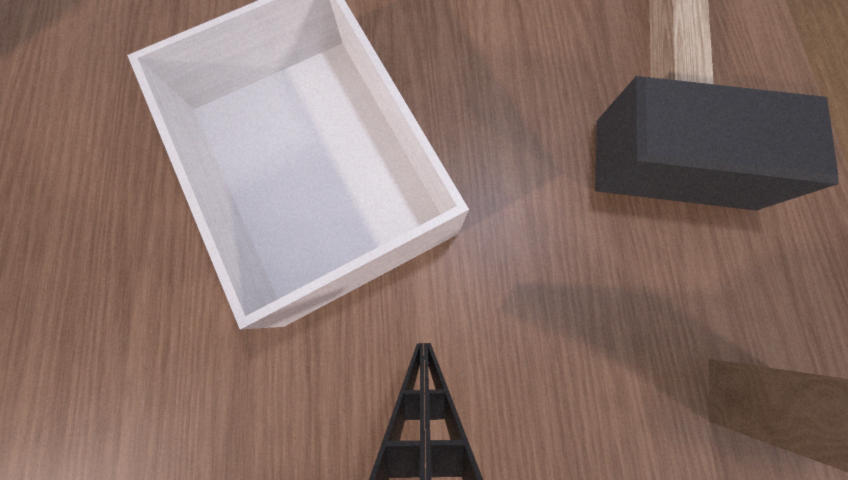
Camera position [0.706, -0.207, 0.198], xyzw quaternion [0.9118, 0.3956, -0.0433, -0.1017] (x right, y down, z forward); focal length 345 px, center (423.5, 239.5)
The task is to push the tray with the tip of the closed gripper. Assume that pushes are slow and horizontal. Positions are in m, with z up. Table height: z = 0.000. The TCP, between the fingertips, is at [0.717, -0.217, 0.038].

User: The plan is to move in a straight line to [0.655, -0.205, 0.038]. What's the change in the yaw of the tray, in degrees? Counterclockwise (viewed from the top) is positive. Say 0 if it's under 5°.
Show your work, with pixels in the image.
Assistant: The push goes from [423, 352] to [352, 233].
In the image, it goes mostly up.
The center of mass is at [309, 157]. Projected to the push's height, it's at [295, 137].
The push's line passes through the center of mass.
Pushing up, through the center of mass, slides it with almost no turn.
Answer: 0

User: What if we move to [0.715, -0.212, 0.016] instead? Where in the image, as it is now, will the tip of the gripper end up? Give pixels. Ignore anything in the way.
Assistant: [427, 336]

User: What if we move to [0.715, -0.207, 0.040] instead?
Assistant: [436, 332]

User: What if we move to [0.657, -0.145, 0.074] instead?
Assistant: [452, 118]

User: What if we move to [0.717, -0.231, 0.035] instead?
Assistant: [400, 373]

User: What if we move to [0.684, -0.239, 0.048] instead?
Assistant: [332, 331]

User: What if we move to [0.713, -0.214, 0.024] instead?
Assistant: [422, 338]

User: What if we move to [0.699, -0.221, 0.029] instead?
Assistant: [391, 327]
